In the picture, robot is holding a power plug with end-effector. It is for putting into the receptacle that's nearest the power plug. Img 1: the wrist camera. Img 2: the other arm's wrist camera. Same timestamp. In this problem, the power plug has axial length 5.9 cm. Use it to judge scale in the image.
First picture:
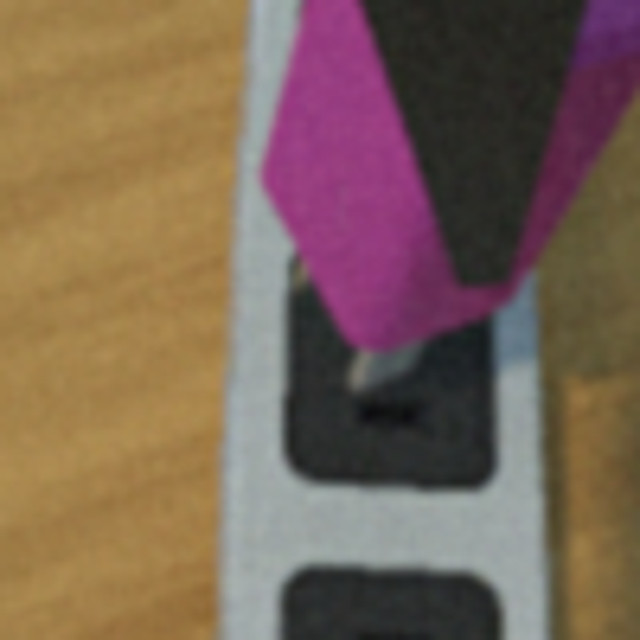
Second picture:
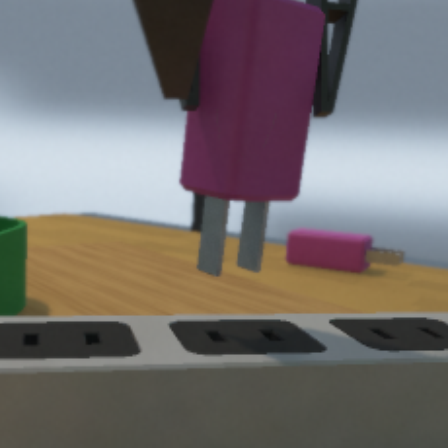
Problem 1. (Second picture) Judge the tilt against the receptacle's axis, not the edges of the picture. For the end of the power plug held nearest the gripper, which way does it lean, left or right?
right
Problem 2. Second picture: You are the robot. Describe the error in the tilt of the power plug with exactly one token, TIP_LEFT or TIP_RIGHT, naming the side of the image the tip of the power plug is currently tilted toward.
TIP_LEFT
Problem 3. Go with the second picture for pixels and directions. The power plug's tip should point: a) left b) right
b
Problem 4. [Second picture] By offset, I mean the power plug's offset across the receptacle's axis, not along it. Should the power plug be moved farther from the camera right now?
No
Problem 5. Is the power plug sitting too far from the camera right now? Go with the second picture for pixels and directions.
Yes
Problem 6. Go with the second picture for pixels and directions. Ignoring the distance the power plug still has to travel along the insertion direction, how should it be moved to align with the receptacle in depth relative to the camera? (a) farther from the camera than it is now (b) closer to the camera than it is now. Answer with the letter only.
b
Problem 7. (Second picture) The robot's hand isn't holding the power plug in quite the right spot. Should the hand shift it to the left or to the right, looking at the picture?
It should shift it to the right.
